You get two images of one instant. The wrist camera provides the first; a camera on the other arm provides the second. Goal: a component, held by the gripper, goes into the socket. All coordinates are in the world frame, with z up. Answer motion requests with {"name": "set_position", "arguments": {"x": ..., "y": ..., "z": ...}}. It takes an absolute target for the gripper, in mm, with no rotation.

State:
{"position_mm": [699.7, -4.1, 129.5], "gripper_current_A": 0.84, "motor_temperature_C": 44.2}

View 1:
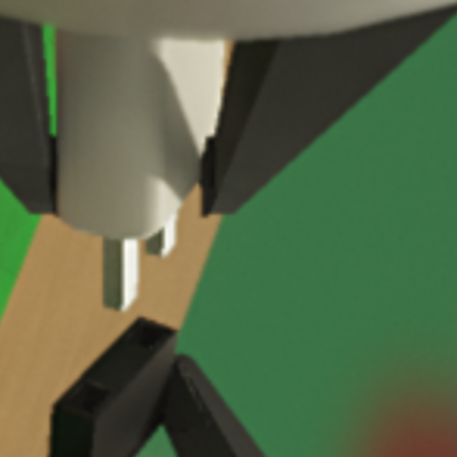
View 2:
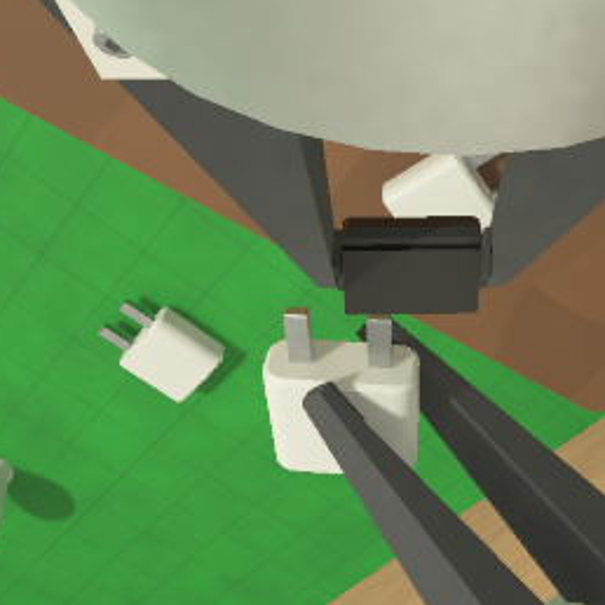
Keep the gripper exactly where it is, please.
{"name": "set_position", "arguments": {"x": 699.7, "y": -4.1, "z": 129.5}}
